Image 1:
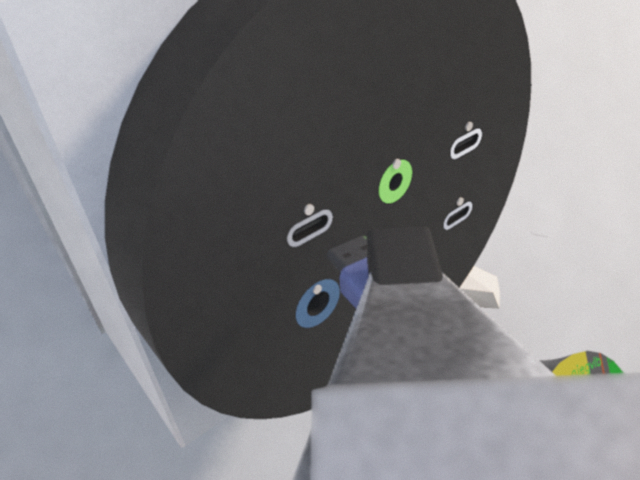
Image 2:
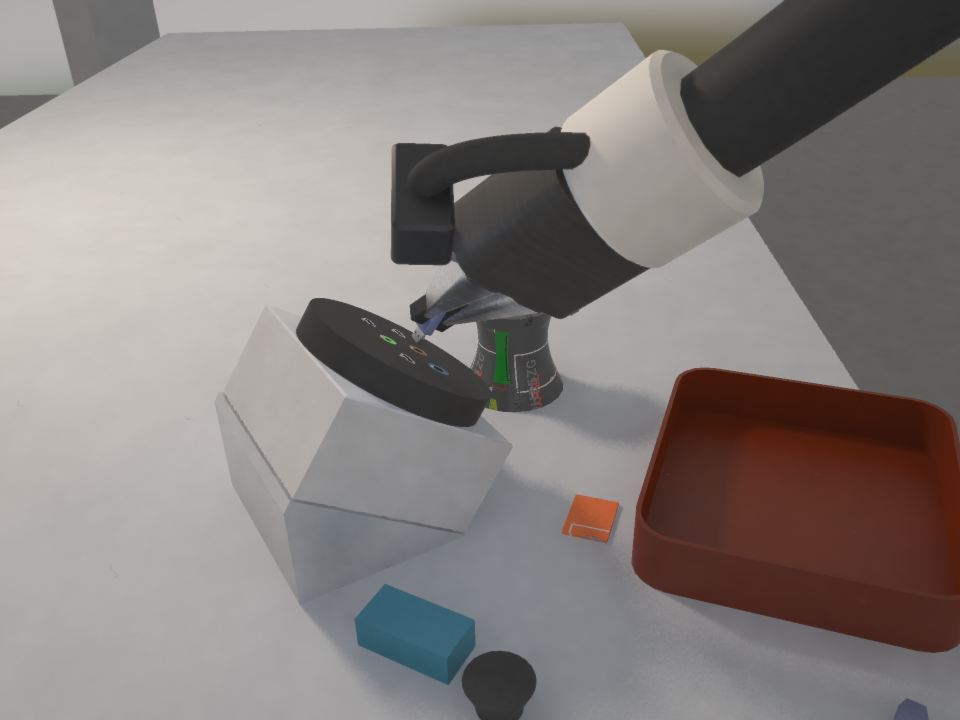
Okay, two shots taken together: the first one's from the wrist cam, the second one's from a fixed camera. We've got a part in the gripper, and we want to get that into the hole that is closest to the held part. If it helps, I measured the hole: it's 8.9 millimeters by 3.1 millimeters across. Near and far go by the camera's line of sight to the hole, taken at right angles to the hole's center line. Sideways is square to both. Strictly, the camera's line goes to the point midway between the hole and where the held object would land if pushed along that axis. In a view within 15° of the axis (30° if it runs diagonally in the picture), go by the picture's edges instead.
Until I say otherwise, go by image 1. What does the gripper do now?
Tilt the part's rear end 7° up in the image and 6° away from the camera, pivoting on its tip. Shift the part 0.8 mm down in the image and 0.7 mm away from the camera. Then push it straight in.
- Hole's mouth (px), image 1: (310, 228)
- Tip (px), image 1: (345, 247)
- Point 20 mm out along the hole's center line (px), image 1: (385, 280)
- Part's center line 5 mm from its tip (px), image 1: (361, 262)
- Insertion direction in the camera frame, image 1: [-0.62, -0.45, 0.65]
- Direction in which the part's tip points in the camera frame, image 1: [-0.49, -0.50, 0.71]
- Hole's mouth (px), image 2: (408, 358)
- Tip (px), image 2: (415, 340)
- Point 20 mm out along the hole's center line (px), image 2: (426, 323)
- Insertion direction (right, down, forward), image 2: [-0.47, 0.86, 0.18]
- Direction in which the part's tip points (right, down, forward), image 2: [-0.54, 0.79, 0.30]
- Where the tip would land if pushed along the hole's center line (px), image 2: (406, 357)
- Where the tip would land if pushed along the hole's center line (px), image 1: (310, 223)
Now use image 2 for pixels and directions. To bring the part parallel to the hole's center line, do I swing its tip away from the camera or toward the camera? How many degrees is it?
Toward, 8°
